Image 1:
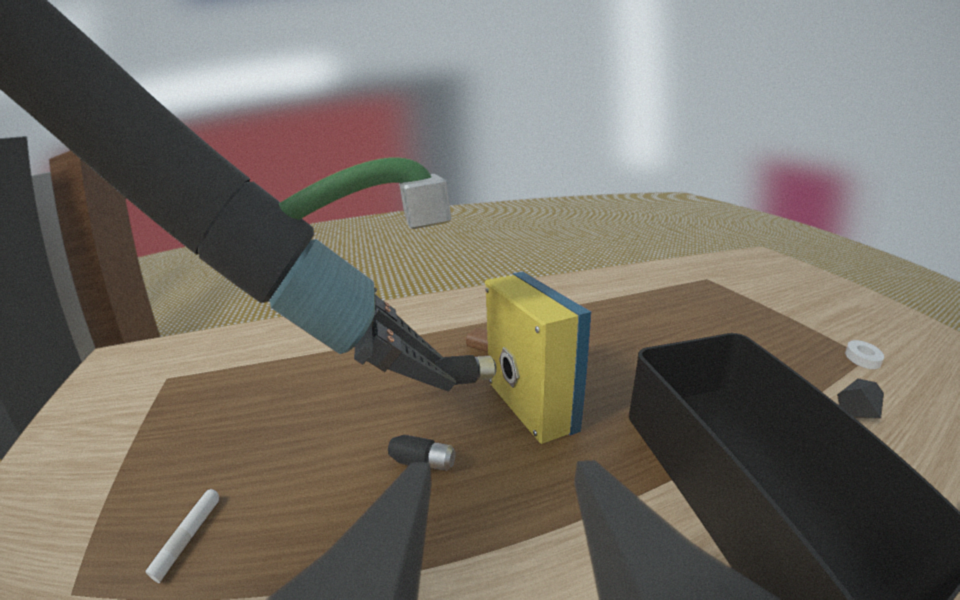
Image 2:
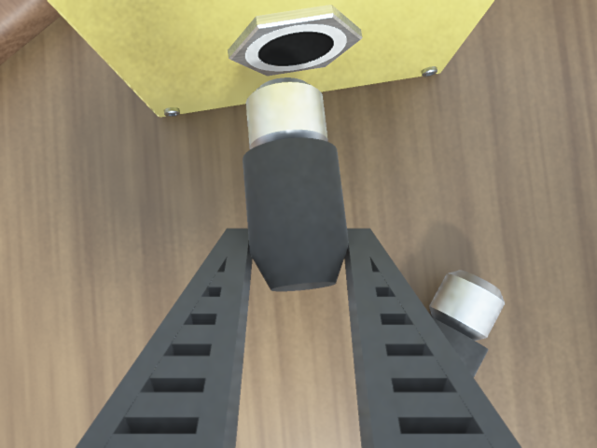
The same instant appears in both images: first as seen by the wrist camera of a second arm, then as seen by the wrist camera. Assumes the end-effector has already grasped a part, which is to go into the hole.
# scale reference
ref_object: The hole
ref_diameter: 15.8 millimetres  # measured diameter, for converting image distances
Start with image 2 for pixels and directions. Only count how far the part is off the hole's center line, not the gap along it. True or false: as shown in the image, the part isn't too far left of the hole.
False
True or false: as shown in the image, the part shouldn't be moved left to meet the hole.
True
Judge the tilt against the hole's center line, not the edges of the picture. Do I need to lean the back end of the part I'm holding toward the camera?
No.
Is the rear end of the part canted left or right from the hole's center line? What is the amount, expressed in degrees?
3° left
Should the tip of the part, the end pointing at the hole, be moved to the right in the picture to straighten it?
No
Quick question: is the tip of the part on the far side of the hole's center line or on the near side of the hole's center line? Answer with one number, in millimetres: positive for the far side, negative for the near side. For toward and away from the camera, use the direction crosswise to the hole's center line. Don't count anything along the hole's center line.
-1.0
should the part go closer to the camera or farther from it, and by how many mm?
farther from the camera, 1.0 mm
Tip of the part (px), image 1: (493, 367)
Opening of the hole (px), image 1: (507, 367)
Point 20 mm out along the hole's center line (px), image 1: (479, 375)
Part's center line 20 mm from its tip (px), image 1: (464, 369)
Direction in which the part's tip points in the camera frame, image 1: [0.94, -0.03, 0.35]
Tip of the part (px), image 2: (283, 91)
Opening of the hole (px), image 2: (295, 49)
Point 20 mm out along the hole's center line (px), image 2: (311, 145)
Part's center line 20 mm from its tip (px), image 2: (293, 186)
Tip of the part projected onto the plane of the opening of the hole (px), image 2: (276, 51)
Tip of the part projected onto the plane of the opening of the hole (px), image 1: (504, 364)
